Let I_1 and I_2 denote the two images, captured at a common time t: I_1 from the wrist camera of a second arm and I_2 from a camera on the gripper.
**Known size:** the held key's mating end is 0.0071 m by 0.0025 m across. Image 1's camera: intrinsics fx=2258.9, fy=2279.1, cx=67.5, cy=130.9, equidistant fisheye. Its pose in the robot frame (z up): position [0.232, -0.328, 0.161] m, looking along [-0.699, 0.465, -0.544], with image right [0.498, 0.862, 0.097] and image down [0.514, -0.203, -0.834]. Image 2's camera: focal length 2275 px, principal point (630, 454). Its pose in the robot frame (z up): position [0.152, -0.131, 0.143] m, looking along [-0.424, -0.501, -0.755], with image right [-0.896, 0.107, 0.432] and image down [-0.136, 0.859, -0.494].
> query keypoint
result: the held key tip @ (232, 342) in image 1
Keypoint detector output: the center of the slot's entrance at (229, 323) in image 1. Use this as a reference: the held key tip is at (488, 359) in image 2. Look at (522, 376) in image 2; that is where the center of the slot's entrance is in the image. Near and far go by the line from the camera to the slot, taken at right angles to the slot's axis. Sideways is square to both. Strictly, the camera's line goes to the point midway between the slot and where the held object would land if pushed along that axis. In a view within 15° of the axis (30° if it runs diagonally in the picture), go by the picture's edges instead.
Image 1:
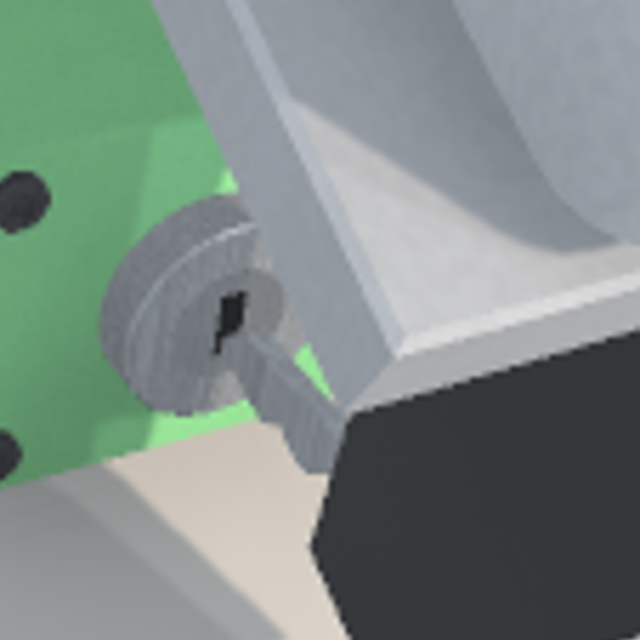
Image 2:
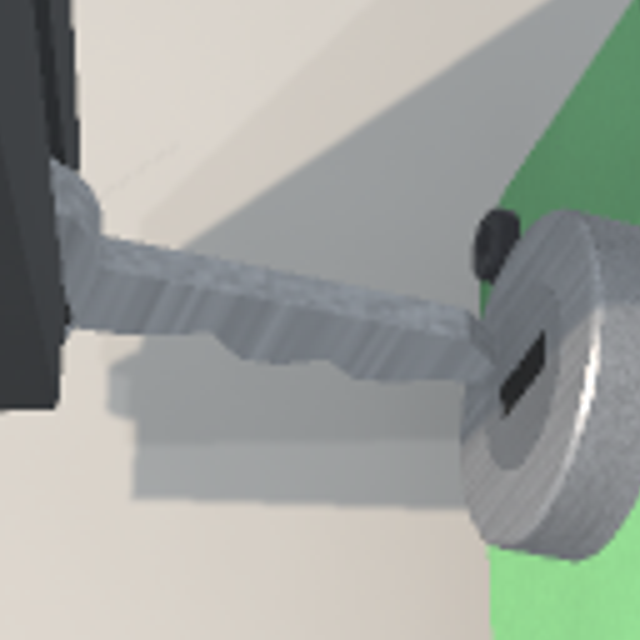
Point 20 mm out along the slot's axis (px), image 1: (337, 448)
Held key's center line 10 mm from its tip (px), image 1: (287, 403)
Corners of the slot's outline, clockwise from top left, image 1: (222, 296), (248, 290), (237, 350), (211, 356)
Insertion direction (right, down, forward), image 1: [-0.46, -0.52, 0.72]
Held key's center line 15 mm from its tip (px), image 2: (276, 319)
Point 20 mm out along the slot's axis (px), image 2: (238, 317)
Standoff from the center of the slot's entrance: 2.4 mm
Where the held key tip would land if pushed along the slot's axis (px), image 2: (520, 366)
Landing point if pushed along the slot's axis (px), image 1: (220, 328)
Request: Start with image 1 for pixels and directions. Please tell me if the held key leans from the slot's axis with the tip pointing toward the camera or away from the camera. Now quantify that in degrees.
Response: Toward, 1 degree
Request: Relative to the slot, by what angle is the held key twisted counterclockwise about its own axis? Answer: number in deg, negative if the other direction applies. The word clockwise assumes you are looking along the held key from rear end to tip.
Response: 0
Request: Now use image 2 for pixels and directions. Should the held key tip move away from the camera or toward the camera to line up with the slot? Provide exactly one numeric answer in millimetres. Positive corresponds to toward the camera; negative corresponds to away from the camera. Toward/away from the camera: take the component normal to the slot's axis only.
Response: 0.8
